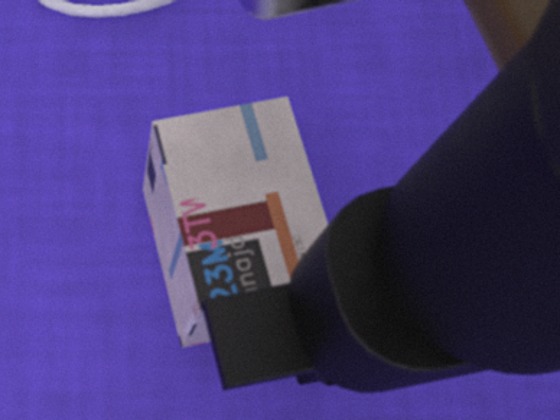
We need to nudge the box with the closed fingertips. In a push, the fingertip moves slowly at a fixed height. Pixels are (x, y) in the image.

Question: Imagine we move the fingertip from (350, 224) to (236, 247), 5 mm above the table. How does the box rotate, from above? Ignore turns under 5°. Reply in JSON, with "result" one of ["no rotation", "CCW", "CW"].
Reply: {"result": "no rotation"}
